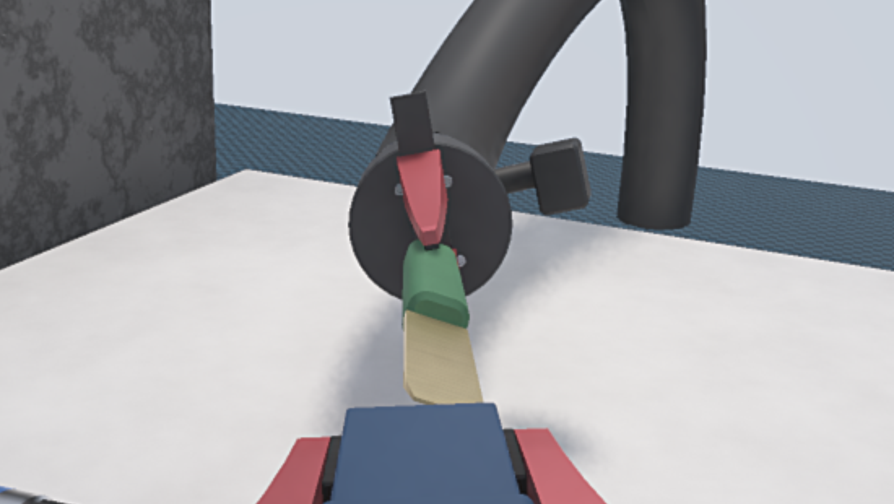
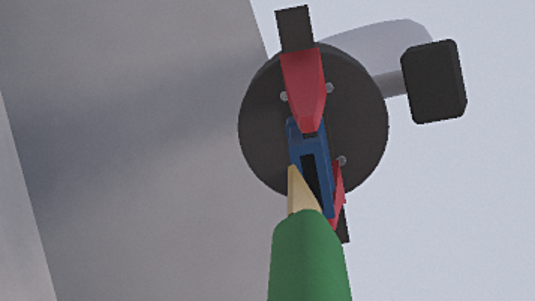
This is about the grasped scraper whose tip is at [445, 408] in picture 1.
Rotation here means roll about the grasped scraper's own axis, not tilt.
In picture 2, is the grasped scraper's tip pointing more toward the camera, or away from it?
away
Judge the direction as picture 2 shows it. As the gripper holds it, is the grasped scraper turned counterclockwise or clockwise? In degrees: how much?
counterclockwise, 28 degrees
